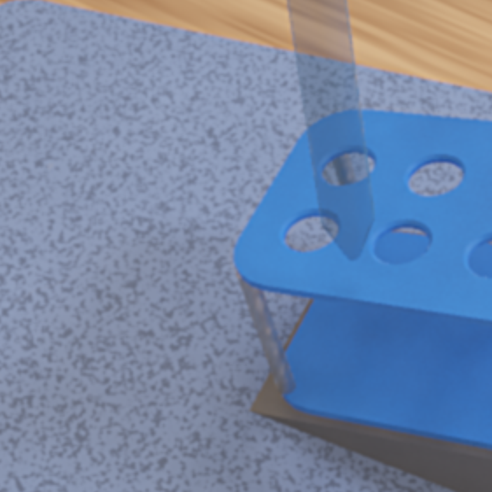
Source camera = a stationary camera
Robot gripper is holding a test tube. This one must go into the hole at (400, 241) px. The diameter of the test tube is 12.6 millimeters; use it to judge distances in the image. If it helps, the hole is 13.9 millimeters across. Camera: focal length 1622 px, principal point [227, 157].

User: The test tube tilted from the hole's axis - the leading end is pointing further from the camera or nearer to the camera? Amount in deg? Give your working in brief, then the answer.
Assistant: Leading end at [353, 256]
50 mm back along its center line: [327, 76]
If it were straight, that would be at [305, 92]
The difference has a component of 10.9 px further from the camera
At about 2.73 px/mm, that's 10.9 / 2.73 = 4.0 mm
Its rear end leans asin(4.0 / 50) = 5° that way, so its leading end points nearer to the camera
Final answer: nearer, 5 deg

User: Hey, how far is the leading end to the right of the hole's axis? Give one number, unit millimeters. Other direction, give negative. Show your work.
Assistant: Leading end at [353, 256], hole at [400, 241]
Gap along the axis ≈ 7.0 mm
Pushed straight in, it lands at [359, 277]
Its miss has a component of 48.8 px to the left
Scale that way ≈ 4.18 px/mm
Offset = 48.8 / 4.18 = 11.7 mm
Final answer: -11.7

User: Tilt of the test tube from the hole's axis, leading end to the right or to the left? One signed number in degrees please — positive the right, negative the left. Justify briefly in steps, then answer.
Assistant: Leading end at [353, 256]
50 mm back along its center line: [327, 76]
If it were straight, that would be at [305, 92]
The difference has a component of 25.8 px to the right
At about 4.61 px/mm, that's 25.8 / 4.61 = 5.6 mm
Its rear end leans asin(5.6 / 50) = 6° that way, so its leading end points to the left
Final answer: -6

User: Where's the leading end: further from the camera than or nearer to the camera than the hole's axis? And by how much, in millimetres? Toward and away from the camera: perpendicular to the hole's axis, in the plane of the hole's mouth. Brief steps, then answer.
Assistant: Leading end at [353, 256], hole at [400, 241]
Gap along the axis ≈ 7.0 mm
Pushed straight in, it lands at [359, 277]
Its miss has a component of 23.5 px nearer to the camera
Scale that way ≈ 2.85 px/mm
Offset = 23.5 / 2.85 = 8.2 mm
Final answer: nearer, 8.2 mm

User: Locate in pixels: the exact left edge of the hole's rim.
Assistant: [372, 249]
